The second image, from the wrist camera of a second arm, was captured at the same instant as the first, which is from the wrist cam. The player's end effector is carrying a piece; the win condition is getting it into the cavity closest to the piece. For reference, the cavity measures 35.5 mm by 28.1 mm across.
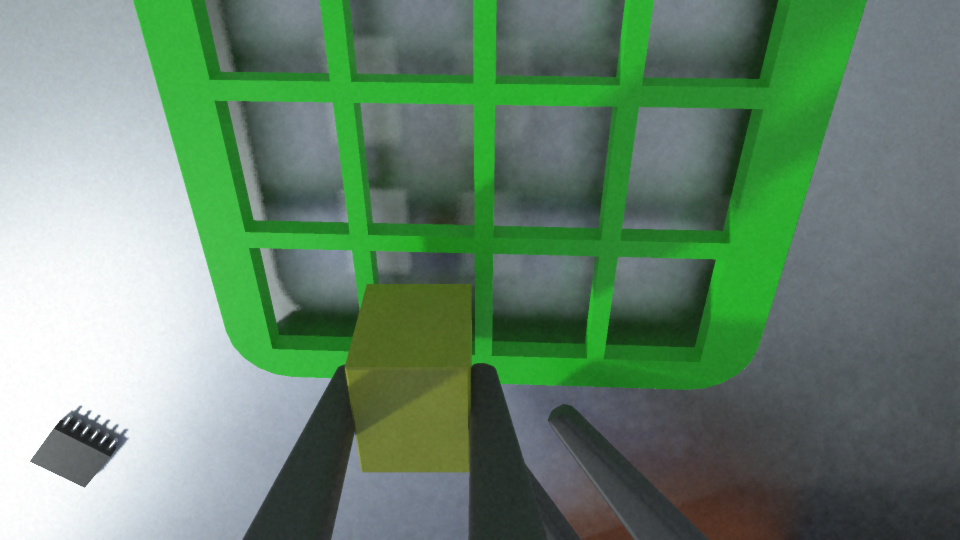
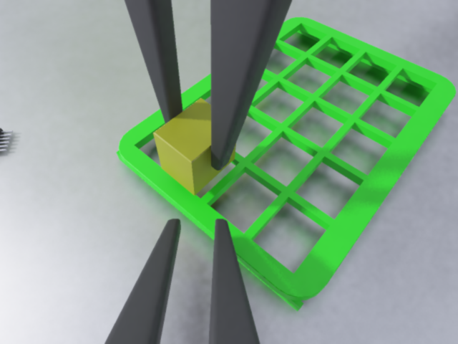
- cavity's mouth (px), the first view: (425, 305)
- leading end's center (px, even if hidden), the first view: (422, 334)
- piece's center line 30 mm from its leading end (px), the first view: (412, 414)
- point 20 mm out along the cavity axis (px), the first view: (416, 352)
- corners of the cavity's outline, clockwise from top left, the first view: (370, 250), (474, 253), (475, 355), (381, 352)
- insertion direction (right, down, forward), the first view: [0.05, -0.55, 0.84]
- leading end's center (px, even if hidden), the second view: (198, 164)
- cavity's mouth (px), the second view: (204, 167)
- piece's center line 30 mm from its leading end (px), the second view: (196, 131)
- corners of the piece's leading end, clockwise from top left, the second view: (162, 168), (202, 136), (233, 159), (194, 195)
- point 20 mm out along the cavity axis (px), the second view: (202, 147)
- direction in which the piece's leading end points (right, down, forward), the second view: [-0.05, 0.55, 0.84]
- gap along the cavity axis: 7.8 mm
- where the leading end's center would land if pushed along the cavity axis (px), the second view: (199, 171)
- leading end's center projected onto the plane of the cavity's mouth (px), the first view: (425, 317)
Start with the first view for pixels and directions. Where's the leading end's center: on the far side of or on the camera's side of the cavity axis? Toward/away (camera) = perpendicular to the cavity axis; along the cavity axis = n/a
far side
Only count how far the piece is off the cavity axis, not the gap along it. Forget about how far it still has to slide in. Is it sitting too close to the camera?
No
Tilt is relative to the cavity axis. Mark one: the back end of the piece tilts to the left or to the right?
right
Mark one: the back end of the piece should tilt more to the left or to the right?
left
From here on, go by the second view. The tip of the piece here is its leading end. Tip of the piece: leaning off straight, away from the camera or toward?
Away
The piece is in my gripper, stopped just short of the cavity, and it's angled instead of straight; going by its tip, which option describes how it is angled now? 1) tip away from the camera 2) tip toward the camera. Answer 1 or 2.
1
